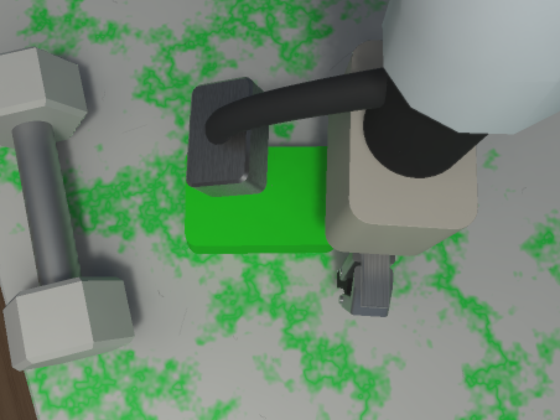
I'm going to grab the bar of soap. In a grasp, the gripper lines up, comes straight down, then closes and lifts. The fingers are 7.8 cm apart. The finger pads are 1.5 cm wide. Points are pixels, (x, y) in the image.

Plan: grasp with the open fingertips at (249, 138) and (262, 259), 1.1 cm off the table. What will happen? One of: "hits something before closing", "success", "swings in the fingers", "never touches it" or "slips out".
success
